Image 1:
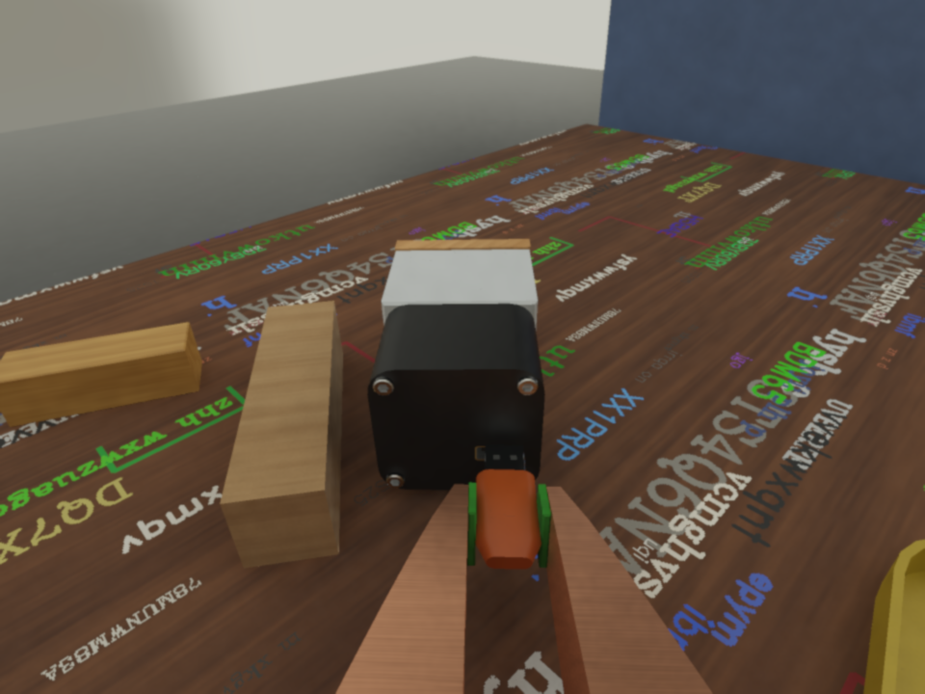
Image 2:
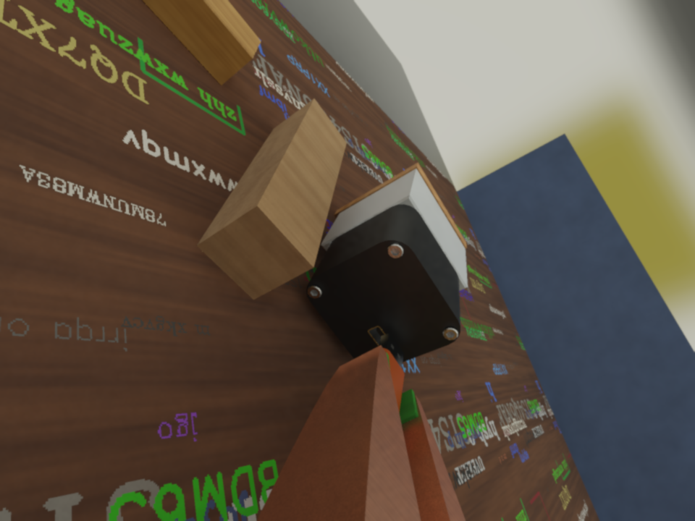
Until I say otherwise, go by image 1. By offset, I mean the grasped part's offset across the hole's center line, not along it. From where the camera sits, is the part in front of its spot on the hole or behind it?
in front
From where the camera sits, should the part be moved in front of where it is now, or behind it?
behind
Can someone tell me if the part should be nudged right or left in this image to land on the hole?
It should be nudged left.
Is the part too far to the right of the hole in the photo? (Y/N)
Y
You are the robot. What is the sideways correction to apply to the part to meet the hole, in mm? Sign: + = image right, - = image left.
-2.6 mm
